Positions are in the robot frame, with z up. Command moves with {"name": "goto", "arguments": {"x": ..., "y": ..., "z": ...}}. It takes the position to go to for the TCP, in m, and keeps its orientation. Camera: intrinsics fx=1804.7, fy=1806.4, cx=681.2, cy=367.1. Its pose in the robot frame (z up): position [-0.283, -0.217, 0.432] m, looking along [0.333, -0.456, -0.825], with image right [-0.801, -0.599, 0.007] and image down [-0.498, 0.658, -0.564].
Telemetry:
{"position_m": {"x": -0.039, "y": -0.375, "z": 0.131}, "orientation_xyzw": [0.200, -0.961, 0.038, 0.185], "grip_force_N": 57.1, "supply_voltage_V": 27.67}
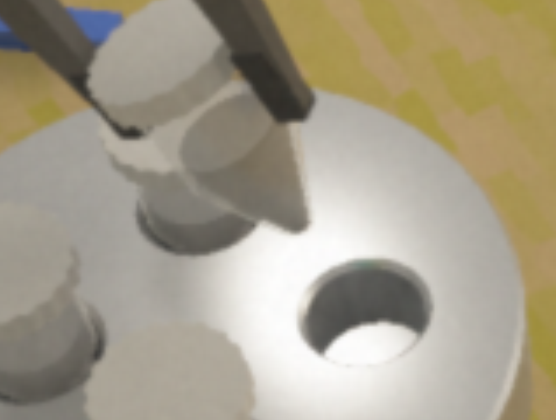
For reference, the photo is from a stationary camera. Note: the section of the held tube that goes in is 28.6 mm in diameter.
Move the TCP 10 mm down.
{"name": "goto", "arguments": {"x": -0.039, "y": -0.375, "z": 0.121}}

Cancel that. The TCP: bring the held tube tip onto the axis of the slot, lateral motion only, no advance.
{"name": "goto", "arguments": {"x": -0.053, "y": -0.377, "z": 0.131}}
